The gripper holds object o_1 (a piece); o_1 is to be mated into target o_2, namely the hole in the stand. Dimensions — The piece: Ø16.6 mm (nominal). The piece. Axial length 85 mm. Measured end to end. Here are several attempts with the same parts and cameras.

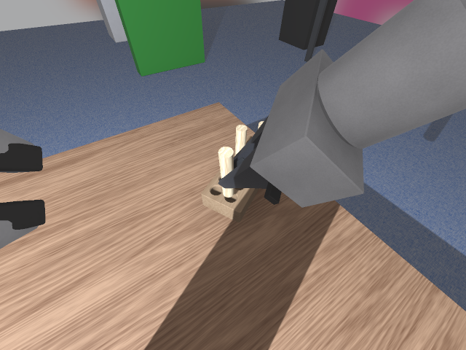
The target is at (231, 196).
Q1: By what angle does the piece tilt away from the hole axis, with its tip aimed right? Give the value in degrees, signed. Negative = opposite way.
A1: +2
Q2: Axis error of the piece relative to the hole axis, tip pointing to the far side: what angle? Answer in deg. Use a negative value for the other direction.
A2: +5
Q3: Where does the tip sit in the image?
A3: (228, 192)
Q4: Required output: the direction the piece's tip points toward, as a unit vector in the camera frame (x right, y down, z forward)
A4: [0.01, 0.58, 0.81]

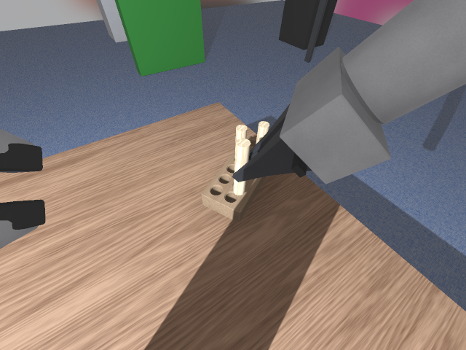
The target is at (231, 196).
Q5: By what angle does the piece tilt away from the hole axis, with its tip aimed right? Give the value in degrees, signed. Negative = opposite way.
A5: -1
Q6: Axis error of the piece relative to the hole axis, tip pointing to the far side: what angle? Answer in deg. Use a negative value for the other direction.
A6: -3
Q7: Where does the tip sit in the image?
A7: (239, 190)
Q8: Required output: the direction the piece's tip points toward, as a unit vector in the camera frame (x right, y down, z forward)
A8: [-0.04, 0.69, 0.72]

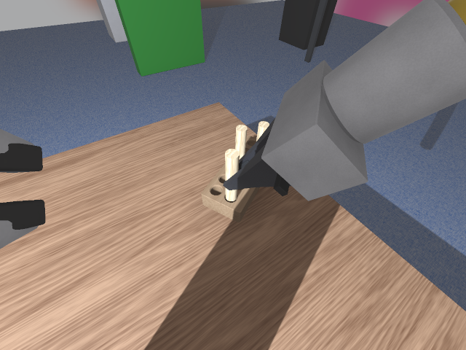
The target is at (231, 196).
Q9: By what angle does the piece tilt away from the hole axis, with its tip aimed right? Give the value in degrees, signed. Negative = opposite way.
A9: 0
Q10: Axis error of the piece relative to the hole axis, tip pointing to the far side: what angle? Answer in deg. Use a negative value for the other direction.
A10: 0
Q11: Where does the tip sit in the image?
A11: (231, 196)
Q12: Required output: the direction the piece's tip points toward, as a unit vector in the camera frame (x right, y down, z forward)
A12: [-0.02, 0.66, 0.75]

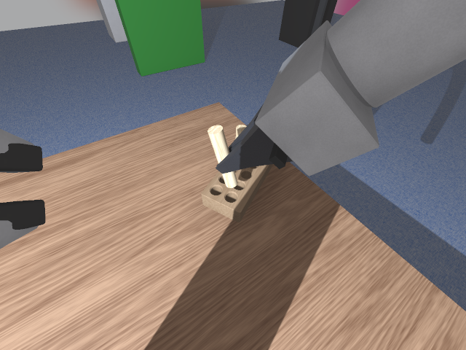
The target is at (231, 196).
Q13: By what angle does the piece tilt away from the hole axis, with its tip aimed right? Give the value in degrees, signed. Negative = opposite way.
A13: +13
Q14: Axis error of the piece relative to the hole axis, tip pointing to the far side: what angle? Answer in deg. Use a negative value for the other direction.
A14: -4
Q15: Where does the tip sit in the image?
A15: (231, 183)
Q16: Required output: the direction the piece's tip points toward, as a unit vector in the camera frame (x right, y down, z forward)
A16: [0.20, 0.69, 0.69]

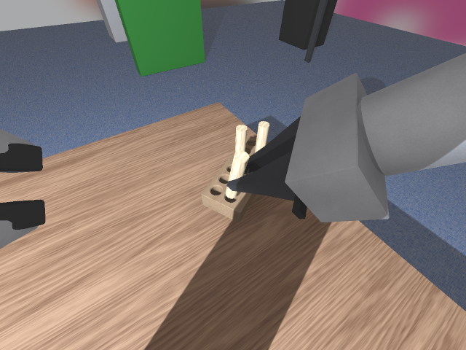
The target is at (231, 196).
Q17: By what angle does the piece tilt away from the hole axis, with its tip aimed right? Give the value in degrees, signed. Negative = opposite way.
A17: -7
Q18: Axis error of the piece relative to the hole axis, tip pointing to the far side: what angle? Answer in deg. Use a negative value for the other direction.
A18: +8
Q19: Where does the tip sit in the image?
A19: (231, 193)
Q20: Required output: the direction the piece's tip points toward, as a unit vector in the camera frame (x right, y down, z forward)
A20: [-0.14, 0.54, 0.83]

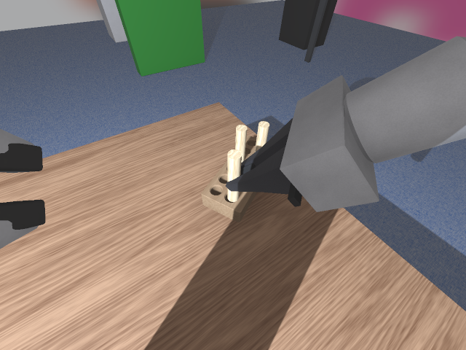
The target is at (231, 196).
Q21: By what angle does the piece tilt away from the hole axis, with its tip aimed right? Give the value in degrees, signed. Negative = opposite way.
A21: 0
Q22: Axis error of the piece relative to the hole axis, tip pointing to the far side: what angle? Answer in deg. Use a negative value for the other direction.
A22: 0
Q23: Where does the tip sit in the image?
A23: (233, 197)
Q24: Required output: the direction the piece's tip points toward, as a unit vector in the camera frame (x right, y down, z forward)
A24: [-0.02, 0.66, 0.75]

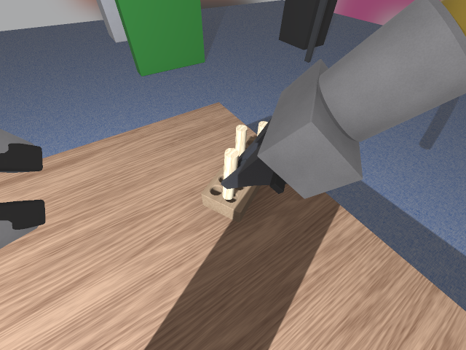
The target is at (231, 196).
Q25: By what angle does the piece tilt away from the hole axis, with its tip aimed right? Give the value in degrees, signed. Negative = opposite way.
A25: -3
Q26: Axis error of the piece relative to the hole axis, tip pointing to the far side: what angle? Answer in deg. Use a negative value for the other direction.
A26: +1
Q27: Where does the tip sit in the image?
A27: (228, 195)
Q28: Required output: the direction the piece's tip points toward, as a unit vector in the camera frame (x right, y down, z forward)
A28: [-0.07, 0.64, 0.76]

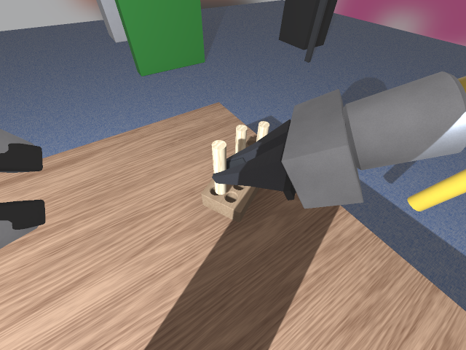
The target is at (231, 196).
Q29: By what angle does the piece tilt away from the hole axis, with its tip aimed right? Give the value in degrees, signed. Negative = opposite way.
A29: 0
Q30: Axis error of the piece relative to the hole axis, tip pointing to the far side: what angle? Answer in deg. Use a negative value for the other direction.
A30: 0
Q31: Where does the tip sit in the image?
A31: (220, 190)
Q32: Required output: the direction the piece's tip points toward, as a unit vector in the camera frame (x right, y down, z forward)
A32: [-0.02, 0.66, 0.75]
